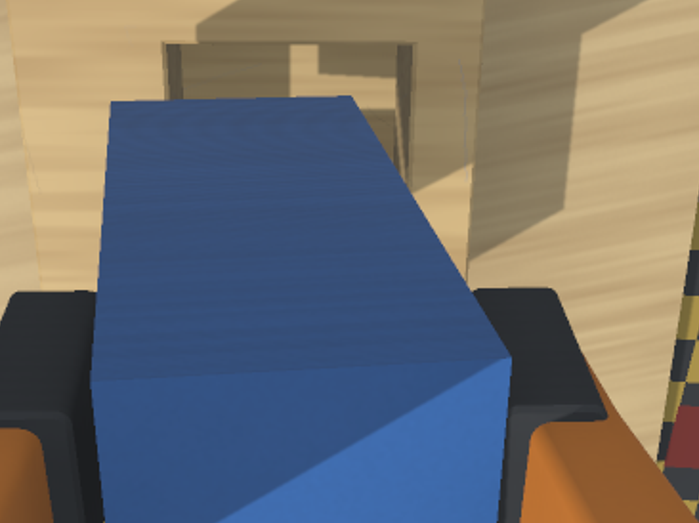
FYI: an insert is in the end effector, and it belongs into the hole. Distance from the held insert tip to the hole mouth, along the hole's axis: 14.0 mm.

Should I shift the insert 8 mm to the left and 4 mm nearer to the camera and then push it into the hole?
No. That move goes the wrong way. Tilt the insert's rear end 6 degrees to the left, pivoting on its leading end. Shift the insert 8 mm to the right and 4 mm nearer to the camera. Then push it straight in.
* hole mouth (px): (291, 138)
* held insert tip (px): (235, 183)
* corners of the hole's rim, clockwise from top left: (165, 45), (413, 46), (406, 223), (176, 224)
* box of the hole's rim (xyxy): [165, 45, 413, 224]
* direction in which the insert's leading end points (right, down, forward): [-0.15, -0.49, 0.86]
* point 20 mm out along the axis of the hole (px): (292, 174)
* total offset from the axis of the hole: 9 mm
